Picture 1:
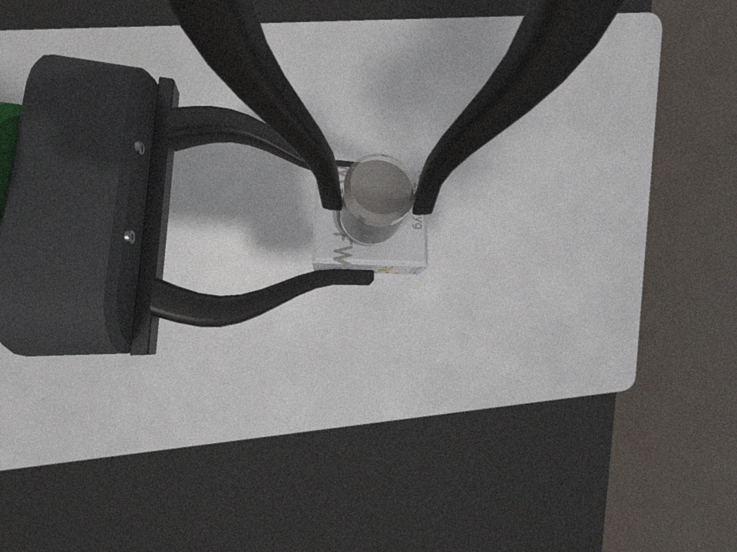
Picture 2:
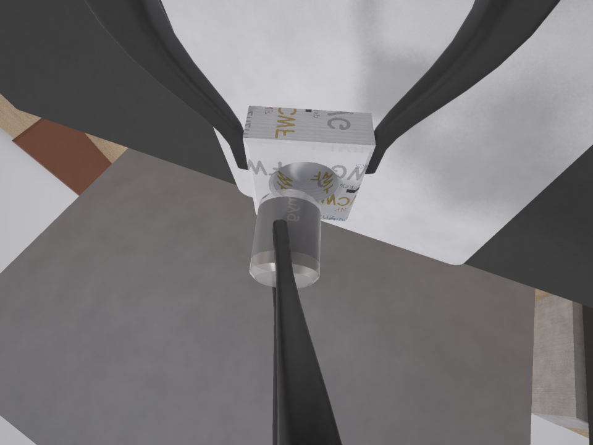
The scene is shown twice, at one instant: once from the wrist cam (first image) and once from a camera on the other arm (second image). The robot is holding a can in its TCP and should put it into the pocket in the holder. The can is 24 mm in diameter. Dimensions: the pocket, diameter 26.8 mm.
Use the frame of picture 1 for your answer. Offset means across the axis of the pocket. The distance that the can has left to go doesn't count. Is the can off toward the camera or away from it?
toward

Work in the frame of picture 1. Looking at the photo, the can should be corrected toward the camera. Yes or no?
No

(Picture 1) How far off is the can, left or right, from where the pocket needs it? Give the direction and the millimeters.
1.4 mm right

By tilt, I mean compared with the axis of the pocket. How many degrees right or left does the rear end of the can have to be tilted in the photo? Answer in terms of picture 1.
2.0° left.

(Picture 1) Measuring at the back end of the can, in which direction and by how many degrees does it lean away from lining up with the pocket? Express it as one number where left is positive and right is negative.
-2.0°

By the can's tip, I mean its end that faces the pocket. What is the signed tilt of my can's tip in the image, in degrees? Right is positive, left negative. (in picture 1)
-2.0°
